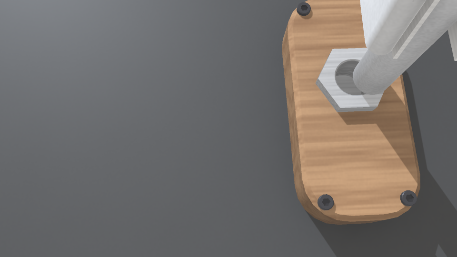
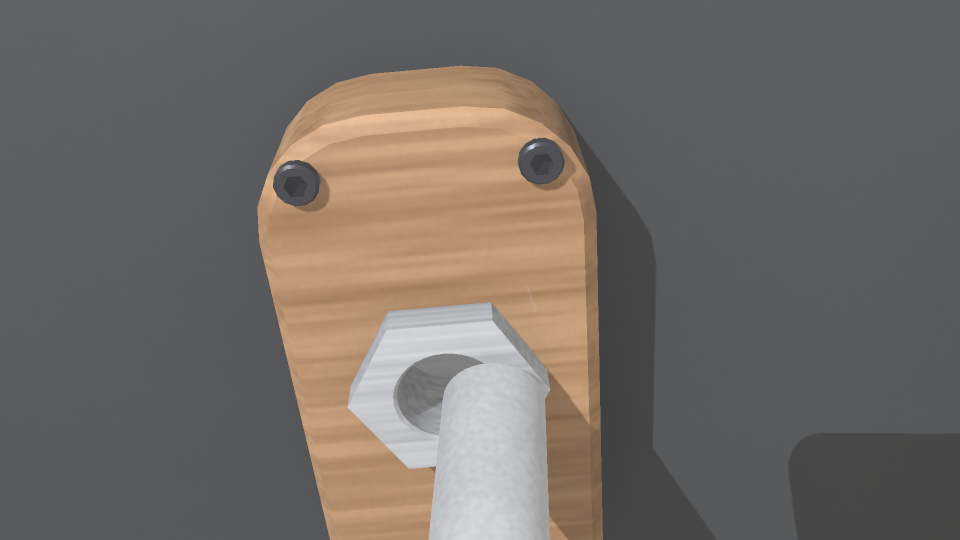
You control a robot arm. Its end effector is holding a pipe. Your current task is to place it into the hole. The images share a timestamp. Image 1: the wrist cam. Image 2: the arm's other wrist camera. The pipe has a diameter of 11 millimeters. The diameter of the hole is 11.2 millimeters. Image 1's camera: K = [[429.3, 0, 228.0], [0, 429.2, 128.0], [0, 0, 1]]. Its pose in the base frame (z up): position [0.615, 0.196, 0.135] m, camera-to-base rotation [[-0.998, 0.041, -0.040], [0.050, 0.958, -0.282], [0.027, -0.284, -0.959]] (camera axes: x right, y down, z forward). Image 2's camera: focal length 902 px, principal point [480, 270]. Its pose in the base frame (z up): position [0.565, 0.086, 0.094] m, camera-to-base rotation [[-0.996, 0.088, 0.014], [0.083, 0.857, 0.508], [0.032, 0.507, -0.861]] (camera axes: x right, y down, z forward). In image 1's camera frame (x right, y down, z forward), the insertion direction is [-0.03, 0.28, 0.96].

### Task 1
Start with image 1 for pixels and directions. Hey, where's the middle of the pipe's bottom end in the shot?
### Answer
[371, 77]

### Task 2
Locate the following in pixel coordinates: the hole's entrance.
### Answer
[354, 77]

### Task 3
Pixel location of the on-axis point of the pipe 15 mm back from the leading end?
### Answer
[387, 58]

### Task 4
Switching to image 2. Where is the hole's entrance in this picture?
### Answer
[448, 398]

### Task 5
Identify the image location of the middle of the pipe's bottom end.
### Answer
[493, 402]

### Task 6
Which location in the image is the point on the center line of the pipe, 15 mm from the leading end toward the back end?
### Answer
[490, 512]

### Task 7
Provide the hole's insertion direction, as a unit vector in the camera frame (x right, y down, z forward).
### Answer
[-0.03, -0.51, 0.86]

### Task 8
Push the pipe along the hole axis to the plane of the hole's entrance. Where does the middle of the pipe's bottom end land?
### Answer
[493, 397]

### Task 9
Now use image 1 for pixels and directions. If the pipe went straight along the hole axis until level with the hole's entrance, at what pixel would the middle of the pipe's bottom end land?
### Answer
[370, 77]

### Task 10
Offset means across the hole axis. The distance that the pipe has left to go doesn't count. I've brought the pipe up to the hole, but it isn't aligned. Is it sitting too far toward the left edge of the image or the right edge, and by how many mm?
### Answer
The right edge, 4.8 mm

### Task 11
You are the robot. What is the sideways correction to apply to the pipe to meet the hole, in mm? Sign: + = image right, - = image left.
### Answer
-4.8 mm

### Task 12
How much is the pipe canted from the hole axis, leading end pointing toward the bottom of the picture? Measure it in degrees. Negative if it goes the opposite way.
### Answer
-4

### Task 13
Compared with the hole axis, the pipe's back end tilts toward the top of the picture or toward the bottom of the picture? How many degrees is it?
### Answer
down, 4 degrees

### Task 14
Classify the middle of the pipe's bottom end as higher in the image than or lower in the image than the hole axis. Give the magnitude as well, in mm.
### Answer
lower, 0.2 mm

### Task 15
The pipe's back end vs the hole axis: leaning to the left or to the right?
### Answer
left

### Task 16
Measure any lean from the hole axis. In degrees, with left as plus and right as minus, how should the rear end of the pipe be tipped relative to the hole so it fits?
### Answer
-4°

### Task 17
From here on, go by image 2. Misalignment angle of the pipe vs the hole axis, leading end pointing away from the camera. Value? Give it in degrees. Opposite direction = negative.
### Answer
-4
